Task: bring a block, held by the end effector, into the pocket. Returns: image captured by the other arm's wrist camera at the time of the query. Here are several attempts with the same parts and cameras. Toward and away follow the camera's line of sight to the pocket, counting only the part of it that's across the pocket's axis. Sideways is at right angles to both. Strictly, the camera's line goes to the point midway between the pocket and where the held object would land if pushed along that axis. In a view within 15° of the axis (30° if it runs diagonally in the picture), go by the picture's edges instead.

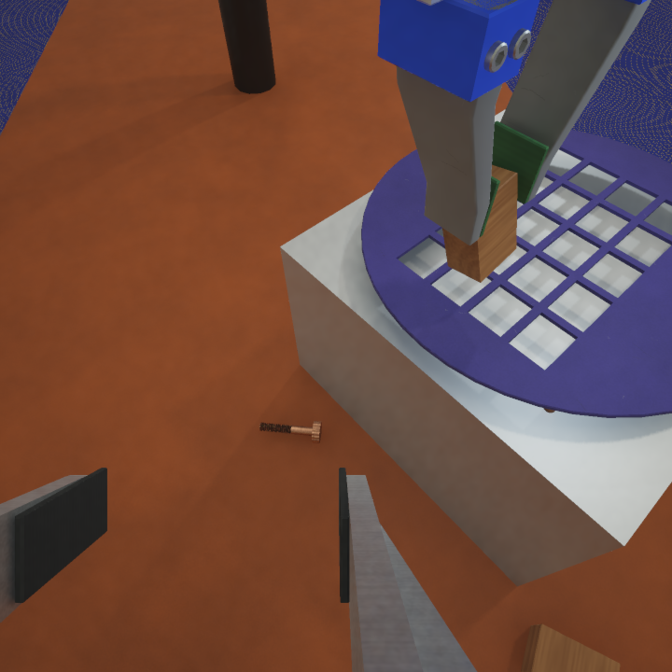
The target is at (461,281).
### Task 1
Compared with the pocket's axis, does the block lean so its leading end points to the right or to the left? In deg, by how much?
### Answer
right, 15 deg
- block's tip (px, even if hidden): (481,258)
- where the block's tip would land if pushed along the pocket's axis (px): (472,284)
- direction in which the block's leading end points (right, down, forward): [0.29, 0.58, 0.76]

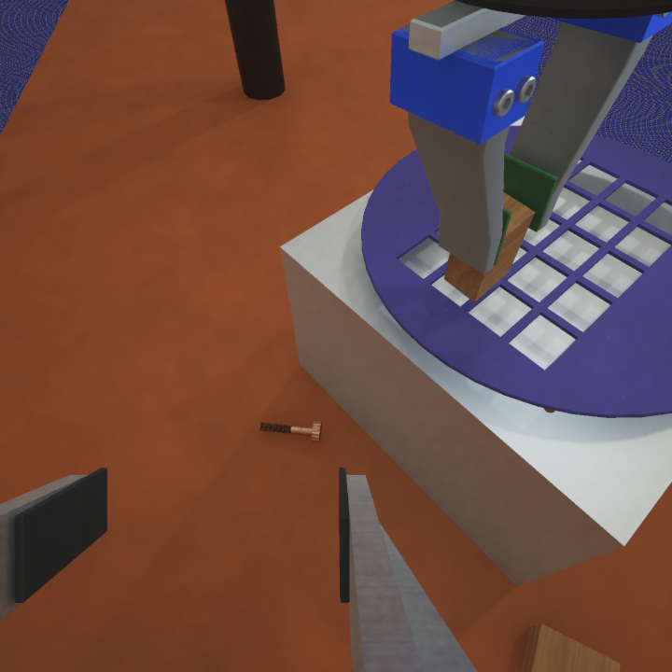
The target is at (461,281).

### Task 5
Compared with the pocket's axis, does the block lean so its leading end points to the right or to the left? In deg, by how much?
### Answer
0 deg

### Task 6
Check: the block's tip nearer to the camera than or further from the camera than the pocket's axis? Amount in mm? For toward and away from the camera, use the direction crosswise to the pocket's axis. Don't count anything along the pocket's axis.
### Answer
nearer, 1.6 mm

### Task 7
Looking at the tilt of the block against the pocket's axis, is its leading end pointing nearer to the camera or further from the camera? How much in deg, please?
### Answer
further, 7 deg
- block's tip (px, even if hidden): (476,276)
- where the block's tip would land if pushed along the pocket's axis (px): (472,287)
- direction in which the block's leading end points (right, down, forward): [0.08, 0.46, 0.88]

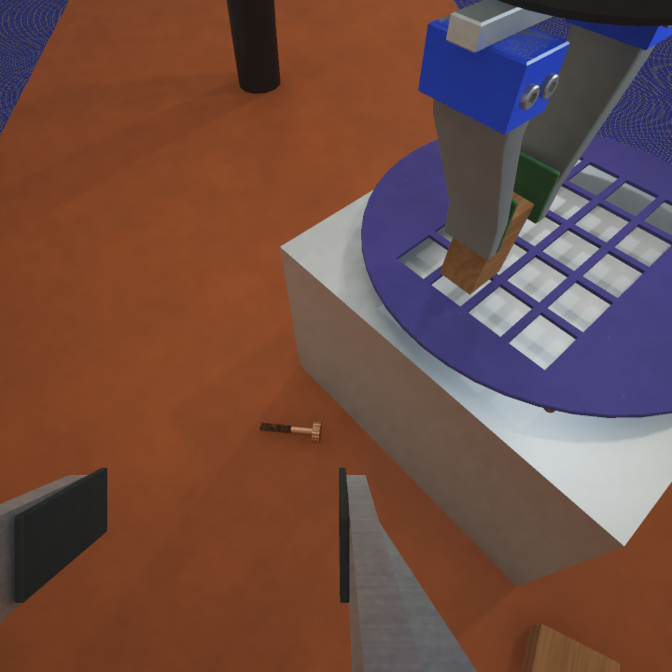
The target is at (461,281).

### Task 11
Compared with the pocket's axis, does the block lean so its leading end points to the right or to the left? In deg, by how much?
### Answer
left, 5 deg

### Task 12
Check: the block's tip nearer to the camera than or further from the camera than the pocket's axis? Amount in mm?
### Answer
further, 3.6 mm

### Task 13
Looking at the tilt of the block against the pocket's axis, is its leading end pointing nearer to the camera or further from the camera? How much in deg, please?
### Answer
nearer, 4 deg
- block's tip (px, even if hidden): (469,272)
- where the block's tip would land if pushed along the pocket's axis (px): (467,277)
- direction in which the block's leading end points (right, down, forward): [-0.09, 0.59, 0.80]

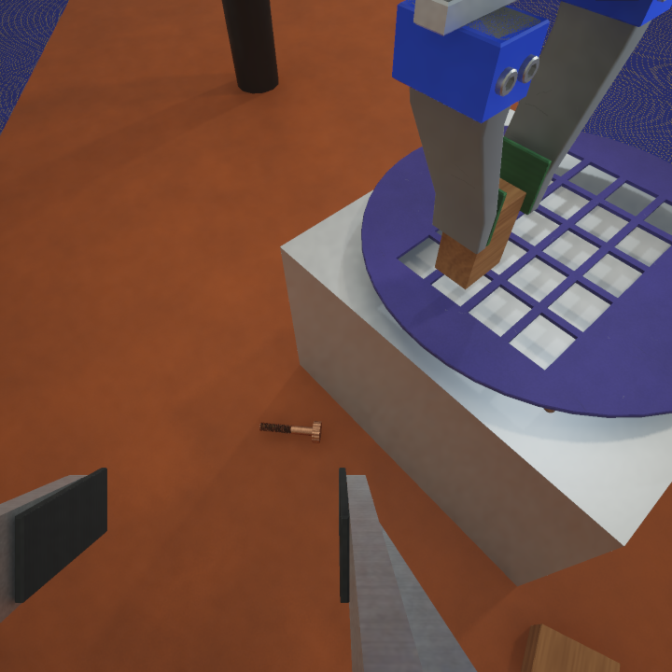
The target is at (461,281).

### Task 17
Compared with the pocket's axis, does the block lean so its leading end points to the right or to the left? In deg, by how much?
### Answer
0 deg

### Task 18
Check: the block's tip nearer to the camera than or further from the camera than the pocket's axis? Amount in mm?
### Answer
0.0 mm

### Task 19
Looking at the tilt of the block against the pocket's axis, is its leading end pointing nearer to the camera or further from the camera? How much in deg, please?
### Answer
0 deg
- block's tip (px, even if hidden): (466,265)
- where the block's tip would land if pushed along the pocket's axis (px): (461,281)
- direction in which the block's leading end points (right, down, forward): [0.02, 0.56, 0.83]

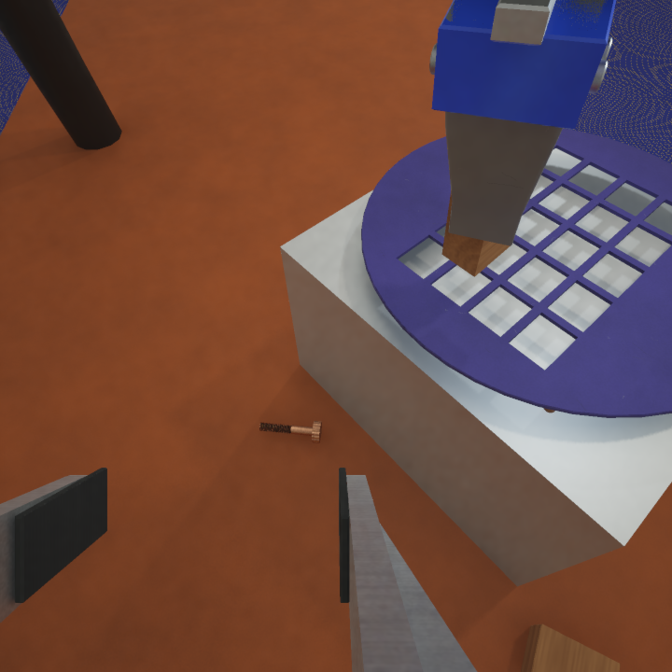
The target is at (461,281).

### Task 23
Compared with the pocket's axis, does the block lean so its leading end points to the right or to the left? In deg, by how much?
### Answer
right, 3 deg

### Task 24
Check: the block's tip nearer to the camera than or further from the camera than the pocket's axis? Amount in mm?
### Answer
nearer, 0.9 mm

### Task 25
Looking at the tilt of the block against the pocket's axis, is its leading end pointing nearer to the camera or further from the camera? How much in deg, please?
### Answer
further, 5 deg
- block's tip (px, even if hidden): (476,250)
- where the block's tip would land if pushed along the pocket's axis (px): (465,283)
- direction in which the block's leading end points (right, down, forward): [0.10, 0.51, 0.85]

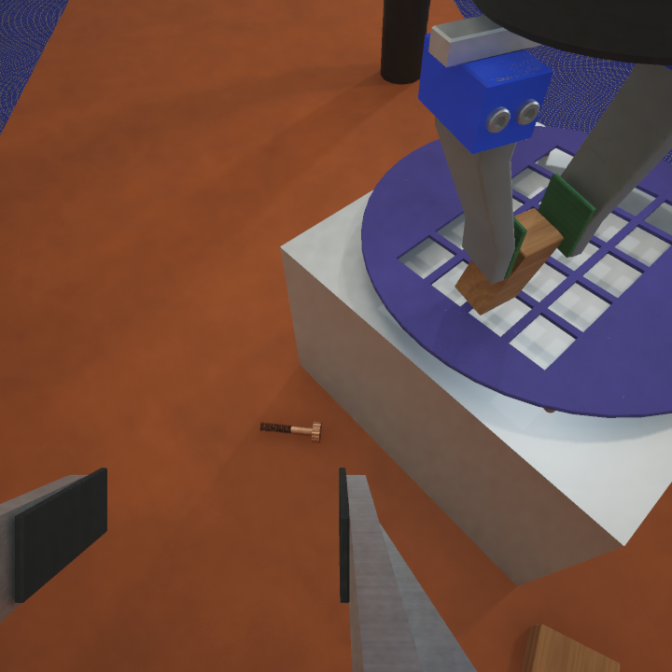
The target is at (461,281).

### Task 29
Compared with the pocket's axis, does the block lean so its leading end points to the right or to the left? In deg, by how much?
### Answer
left, 11 deg

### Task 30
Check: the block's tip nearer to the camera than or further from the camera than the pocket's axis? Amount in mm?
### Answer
nearer, 4.9 mm
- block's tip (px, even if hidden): (485,292)
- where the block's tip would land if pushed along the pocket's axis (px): (483,296)
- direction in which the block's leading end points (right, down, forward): [-0.17, 0.52, 0.84]

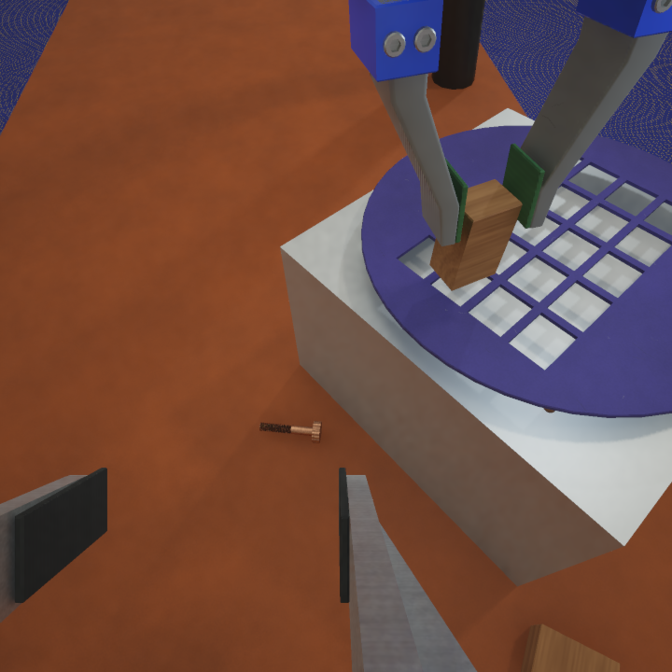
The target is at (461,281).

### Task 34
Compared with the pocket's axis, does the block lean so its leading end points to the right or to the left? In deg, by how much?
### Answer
left, 1 deg

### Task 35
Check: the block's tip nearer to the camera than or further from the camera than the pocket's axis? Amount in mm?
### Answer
nearer, 1.2 mm

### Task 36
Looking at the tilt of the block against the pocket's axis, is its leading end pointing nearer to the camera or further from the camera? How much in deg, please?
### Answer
nearer, 2 deg
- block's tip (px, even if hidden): (461,270)
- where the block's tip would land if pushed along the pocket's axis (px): (458,282)
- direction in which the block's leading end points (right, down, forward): [0.00, 0.58, 0.81]
